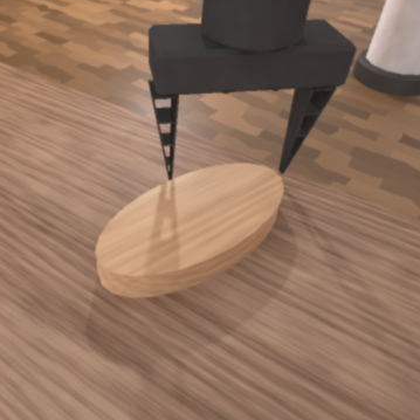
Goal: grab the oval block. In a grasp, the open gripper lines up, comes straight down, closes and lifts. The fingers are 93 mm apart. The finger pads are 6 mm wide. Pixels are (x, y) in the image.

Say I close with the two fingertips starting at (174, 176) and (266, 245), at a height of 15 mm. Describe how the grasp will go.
It's held firmly, and lifts cleanly.
